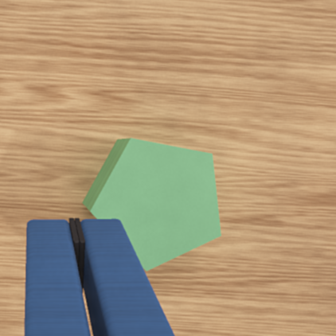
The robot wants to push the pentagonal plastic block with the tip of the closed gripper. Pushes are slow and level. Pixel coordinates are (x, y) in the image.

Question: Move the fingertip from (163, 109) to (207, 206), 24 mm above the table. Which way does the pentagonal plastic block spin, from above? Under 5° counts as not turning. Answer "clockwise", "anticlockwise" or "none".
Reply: clockwise
